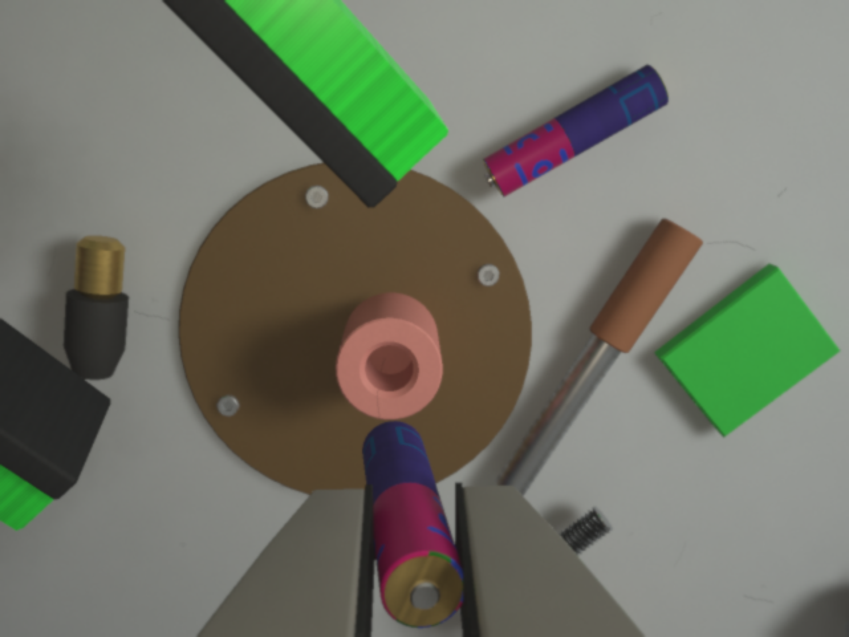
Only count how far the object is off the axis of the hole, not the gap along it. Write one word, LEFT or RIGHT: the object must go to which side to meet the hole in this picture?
LEFT

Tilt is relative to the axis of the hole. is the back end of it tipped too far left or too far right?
right

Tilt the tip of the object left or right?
Right

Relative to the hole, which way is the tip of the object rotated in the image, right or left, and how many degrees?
Left, 6 degrees
